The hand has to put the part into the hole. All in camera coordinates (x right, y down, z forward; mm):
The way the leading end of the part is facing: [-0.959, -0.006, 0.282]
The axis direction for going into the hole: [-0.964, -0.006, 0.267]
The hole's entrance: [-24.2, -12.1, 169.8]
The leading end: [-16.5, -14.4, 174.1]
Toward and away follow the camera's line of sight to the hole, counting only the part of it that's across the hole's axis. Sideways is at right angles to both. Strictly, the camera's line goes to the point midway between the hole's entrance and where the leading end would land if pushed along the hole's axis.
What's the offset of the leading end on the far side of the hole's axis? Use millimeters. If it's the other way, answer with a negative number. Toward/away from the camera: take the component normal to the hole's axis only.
6.3
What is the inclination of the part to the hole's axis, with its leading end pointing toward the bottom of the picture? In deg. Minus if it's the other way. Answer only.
0
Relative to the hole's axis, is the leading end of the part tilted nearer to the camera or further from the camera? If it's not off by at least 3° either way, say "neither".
neither
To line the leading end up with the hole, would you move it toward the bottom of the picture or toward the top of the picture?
Down
